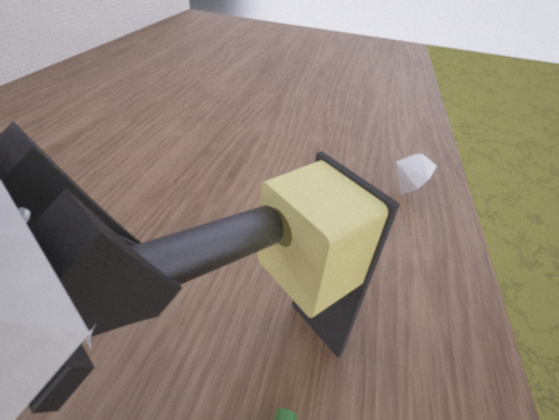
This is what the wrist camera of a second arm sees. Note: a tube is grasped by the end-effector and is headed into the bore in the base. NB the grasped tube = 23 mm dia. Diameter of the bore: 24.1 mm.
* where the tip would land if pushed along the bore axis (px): (272, 223)
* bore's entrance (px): (278, 227)
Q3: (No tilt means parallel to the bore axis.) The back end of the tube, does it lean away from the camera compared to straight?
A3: No
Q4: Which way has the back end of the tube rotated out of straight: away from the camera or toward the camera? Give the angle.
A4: Toward the camera, 13°
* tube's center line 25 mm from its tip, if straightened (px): (230, 242)
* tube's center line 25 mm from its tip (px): (234, 237)
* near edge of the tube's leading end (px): (281, 219)
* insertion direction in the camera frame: [0.79, -0.35, 0.51]
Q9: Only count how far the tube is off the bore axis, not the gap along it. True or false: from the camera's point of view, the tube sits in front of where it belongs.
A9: False
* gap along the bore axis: 3 mm
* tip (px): (268, 224)
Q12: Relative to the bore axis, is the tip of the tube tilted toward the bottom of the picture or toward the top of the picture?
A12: down
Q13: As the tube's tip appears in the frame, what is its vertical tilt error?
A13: Tip tilted down
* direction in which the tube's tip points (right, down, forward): [0.69, -0.23, 0.69]
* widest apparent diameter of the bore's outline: 43 px
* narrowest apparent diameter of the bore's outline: 20 px
